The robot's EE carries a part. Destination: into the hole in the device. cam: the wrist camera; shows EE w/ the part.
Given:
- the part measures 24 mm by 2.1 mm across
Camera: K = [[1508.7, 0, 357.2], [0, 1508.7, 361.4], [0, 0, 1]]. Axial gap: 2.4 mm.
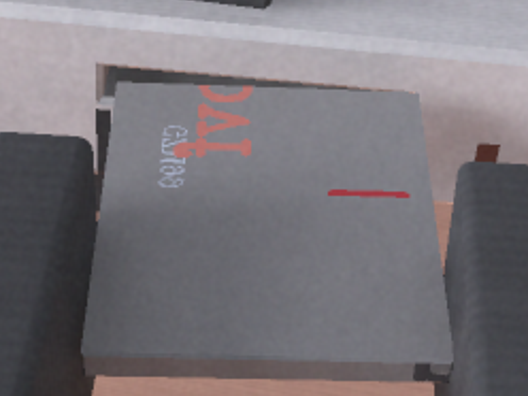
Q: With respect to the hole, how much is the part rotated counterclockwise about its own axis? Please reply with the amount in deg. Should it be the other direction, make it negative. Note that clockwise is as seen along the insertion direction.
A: +2
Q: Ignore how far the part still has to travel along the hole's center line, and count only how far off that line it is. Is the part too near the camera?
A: Yes
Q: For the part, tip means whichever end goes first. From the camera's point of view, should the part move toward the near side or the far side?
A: Toward the far side.
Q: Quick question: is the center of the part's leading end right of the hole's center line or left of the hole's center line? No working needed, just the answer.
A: right
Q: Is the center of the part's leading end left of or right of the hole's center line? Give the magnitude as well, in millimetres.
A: 1 mm right
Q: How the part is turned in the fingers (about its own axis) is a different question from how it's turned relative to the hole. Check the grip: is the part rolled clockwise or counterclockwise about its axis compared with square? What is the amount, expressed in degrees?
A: 0°
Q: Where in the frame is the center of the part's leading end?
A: (268, 97)
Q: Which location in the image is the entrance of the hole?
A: (254, 98)
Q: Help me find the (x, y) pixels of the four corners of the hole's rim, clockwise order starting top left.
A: (102, 68), (407, 96), (402, 126), (102, 99)
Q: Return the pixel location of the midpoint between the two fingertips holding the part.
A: (272, 253)
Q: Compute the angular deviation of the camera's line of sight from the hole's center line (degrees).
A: 33
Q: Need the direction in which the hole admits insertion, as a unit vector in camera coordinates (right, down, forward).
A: [0.00, -0.68, 0.74]
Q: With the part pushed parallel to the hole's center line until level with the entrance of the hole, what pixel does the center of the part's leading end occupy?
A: (269, 80)
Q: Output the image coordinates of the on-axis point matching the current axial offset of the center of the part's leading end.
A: (253, 114)
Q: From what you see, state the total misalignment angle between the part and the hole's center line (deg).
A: 2
